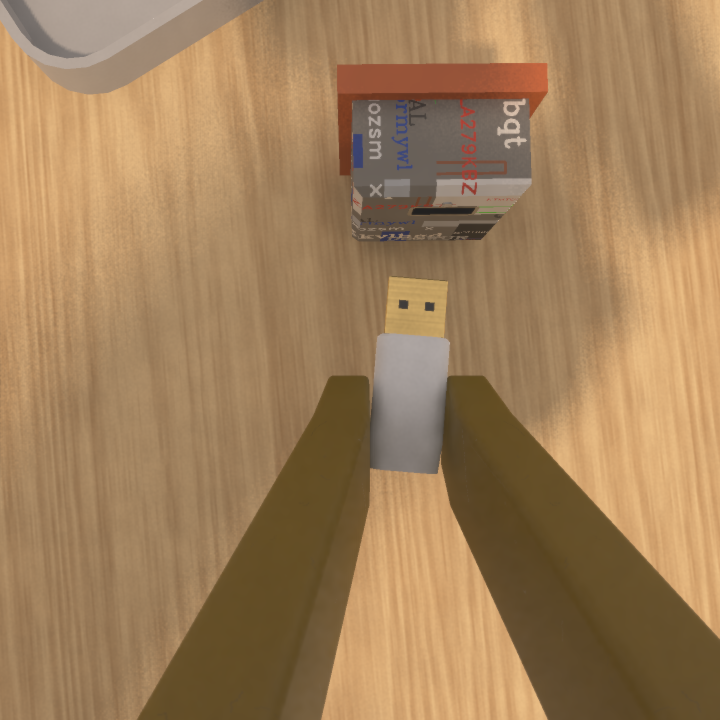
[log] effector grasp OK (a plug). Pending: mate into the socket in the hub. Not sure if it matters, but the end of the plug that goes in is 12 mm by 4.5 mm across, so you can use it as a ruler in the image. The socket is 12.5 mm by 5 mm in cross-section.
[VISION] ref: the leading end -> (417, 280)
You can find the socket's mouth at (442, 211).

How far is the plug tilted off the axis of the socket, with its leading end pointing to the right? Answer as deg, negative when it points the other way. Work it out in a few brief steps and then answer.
Leading end at (417, 280)
30 mm back along its center line: (406, 426)
If it were straight, that would be at (421, 426)
The difference has a component of 14.4 px to the left
At about 4.95 px/mm, that's 14.4 / 4.95 = 2.9 mm
Its tail end leans asin(2.9 / 30) = 6° that way, so its leading end points to the right
=> +6
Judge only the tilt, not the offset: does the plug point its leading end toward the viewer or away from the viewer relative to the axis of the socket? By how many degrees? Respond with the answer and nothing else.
away, 3 degrees
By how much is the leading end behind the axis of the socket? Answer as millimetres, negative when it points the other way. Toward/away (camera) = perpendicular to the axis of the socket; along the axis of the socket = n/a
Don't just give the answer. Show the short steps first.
Leading end at (417, 280), socket at (442, 211)
Gap along the axis ≈ 13.6 mm
Pushed straight in, it lands at (416, 214)
Its miss has a component of 2.6 px away from the viewer
Scale that way ≈ 1.32 px/mm
Offset = 2.6 / 1.32 = 2.0 mm
=> +2.0
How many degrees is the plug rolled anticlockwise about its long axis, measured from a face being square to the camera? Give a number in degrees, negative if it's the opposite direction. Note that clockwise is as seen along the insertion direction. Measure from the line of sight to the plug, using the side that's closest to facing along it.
-4
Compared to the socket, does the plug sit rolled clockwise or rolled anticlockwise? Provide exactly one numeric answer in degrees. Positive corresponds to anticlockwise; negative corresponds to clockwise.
+1
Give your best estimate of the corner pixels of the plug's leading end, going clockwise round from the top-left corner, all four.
(389, 275), (448, 280), (445, 284), (388, 280)
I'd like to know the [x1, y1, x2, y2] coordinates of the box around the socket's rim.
[410, 207, 476, 214]
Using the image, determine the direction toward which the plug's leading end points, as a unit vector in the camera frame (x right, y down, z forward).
[0.08, -0.99, 0.09]
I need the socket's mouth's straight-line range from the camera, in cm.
13.4 cm
